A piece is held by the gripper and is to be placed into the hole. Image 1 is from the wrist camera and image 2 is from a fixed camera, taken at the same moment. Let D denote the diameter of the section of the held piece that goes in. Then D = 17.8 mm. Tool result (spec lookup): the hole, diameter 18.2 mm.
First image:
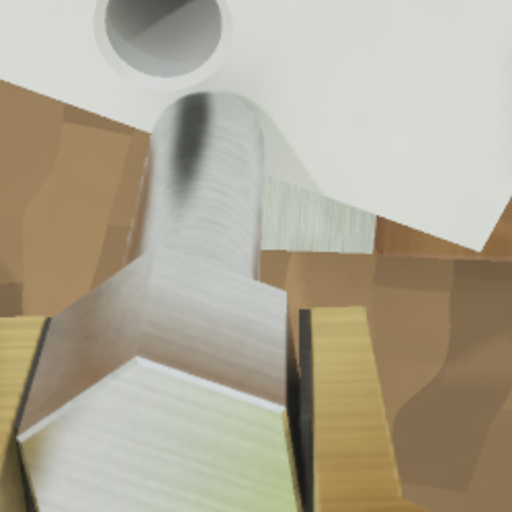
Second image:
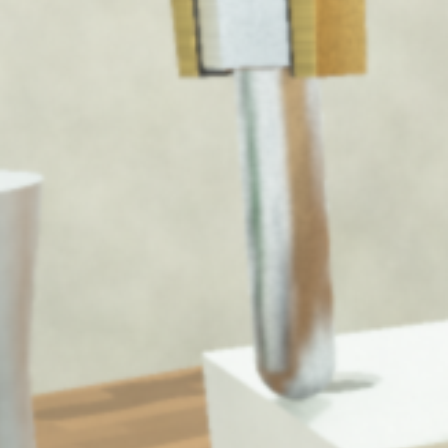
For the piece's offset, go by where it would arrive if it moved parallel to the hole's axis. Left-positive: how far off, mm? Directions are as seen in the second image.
8.6 mm
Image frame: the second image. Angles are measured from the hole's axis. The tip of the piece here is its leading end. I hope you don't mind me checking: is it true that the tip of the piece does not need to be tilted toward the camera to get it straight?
Yes
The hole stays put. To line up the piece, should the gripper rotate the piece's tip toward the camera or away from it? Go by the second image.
Rotate the tip 2° away from the camera.
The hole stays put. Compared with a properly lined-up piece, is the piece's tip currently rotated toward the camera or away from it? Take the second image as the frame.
The tip is rotated 2° toward the camera.
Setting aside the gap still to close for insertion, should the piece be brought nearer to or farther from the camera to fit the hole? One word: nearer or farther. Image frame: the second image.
farther
